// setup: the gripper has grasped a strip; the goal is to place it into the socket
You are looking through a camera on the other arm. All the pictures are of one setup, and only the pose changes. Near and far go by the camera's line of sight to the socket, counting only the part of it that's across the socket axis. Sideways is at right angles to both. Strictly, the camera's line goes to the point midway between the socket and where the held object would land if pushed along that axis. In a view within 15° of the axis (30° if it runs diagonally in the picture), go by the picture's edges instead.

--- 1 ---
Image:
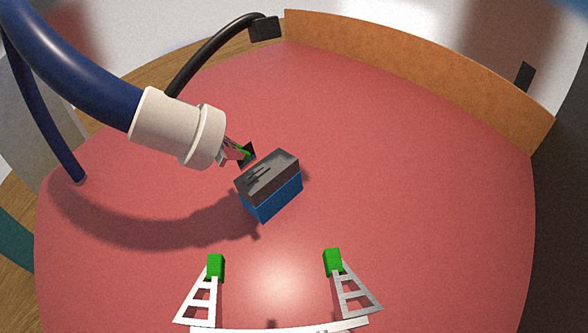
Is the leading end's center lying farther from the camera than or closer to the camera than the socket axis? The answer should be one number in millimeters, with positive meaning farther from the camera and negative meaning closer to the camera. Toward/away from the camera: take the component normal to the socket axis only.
-2.2
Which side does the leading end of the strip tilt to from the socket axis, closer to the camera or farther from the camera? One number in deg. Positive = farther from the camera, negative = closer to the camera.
4
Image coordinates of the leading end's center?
(249, 165)
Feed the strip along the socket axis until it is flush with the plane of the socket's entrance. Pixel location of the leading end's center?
(252, 175)
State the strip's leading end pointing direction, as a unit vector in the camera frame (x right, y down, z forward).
[0.10, 0.66, 0.75]

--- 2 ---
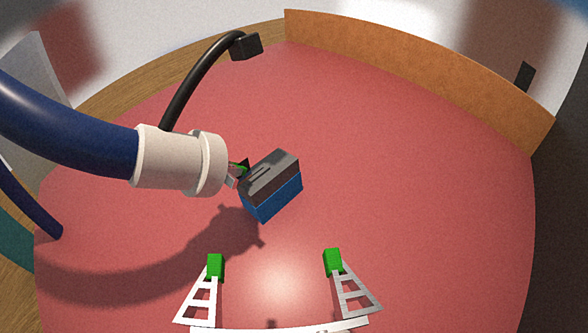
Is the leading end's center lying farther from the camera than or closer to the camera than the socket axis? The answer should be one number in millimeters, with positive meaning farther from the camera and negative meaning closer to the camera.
-9.4
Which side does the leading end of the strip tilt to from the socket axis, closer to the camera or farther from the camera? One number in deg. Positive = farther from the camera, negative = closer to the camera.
0
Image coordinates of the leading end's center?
(244, 181)
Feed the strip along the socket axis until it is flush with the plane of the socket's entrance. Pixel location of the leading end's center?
(244, 182)
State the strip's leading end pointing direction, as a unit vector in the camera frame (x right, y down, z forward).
[0.04, 0.73, 0.68]
